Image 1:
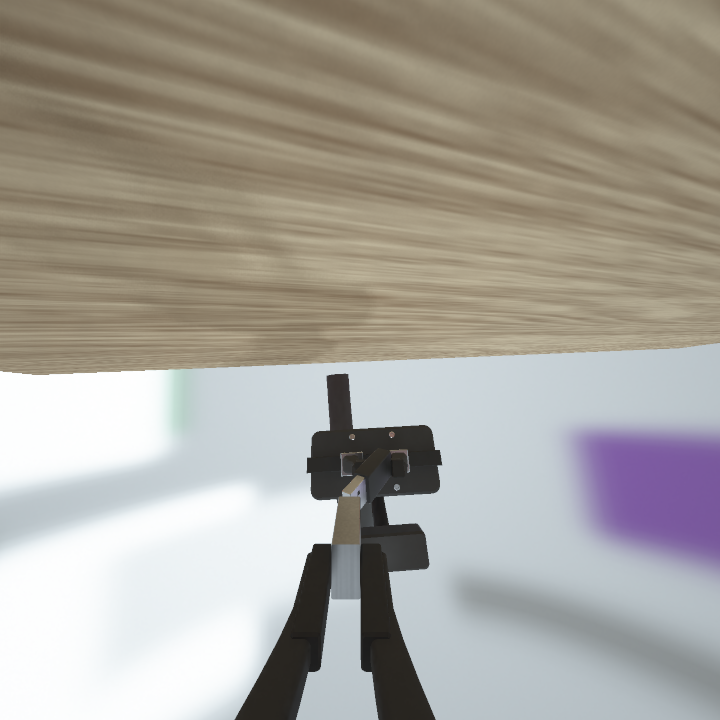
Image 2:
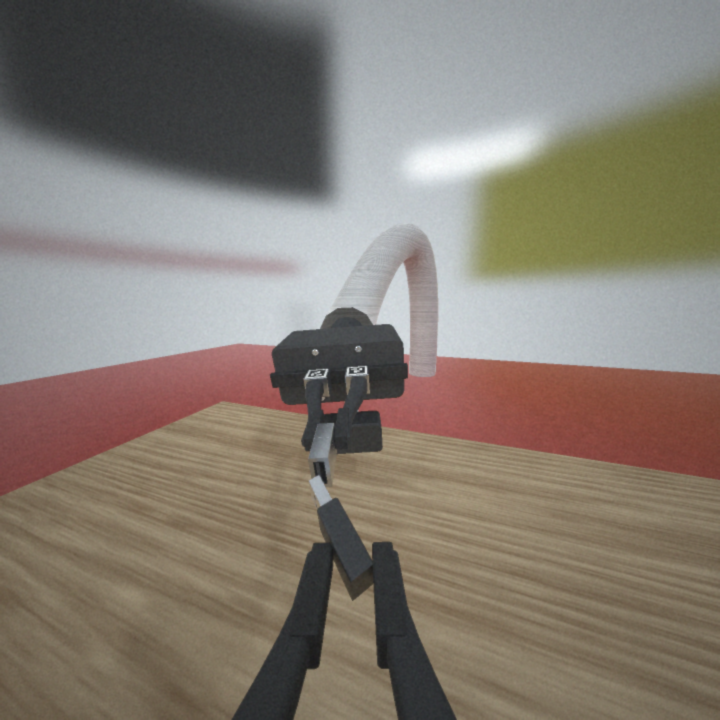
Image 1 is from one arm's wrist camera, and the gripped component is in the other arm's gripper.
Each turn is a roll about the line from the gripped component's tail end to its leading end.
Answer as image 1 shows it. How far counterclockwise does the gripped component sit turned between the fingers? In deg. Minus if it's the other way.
0
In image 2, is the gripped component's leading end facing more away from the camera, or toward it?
Away
